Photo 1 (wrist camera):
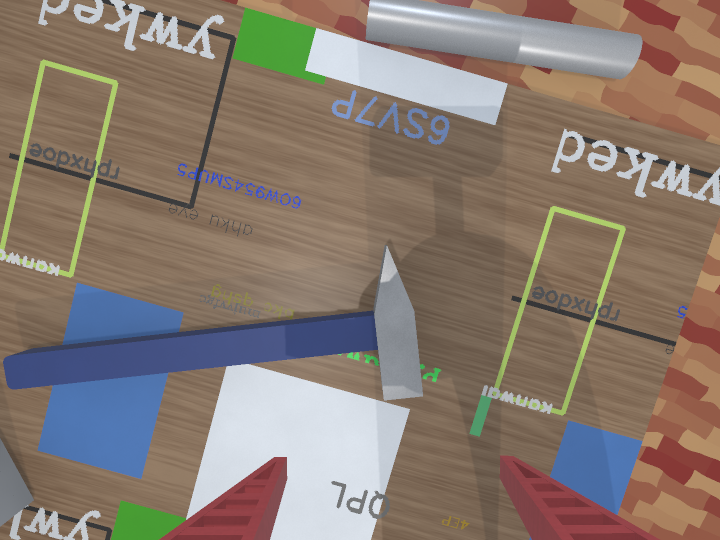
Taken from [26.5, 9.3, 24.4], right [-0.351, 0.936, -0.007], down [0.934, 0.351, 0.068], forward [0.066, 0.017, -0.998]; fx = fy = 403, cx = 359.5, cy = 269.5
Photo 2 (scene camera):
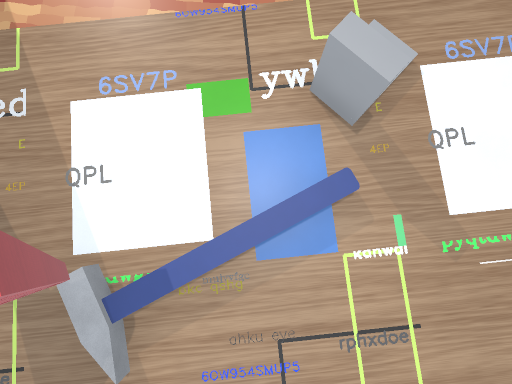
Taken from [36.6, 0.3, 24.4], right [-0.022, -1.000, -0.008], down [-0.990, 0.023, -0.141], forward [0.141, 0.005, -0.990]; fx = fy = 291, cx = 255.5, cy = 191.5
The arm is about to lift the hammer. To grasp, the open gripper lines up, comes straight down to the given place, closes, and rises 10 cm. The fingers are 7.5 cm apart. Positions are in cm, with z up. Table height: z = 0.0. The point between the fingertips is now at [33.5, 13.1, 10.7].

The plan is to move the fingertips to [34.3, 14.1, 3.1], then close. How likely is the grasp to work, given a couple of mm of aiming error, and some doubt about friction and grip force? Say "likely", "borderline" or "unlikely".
unlikely

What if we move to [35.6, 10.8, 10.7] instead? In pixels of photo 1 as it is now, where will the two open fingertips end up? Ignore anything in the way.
[206, 498] and [417, 497]

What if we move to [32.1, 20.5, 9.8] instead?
[488, 489] and [689, 488]
